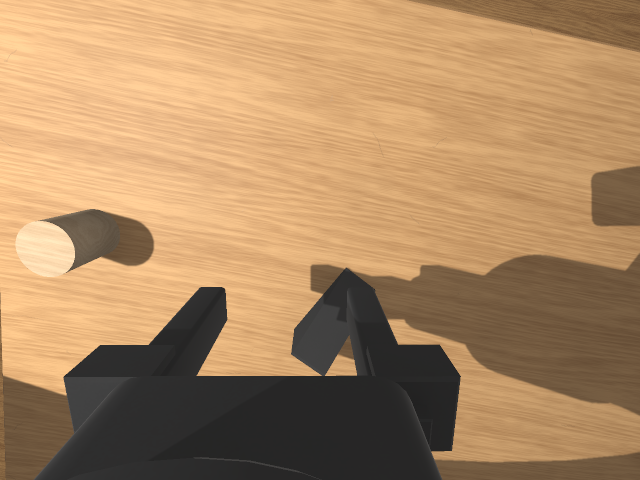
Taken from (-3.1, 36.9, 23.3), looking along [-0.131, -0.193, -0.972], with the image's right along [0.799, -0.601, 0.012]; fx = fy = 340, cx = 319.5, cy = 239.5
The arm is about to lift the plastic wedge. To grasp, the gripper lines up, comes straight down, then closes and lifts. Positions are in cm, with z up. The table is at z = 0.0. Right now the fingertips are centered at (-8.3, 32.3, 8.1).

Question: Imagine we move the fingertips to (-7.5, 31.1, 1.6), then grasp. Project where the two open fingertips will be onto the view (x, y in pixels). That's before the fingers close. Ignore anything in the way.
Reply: (272, 269) and (358, 269)

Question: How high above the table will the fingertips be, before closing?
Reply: 1.6 cm

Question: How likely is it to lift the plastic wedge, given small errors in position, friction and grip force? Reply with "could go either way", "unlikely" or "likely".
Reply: unlikely
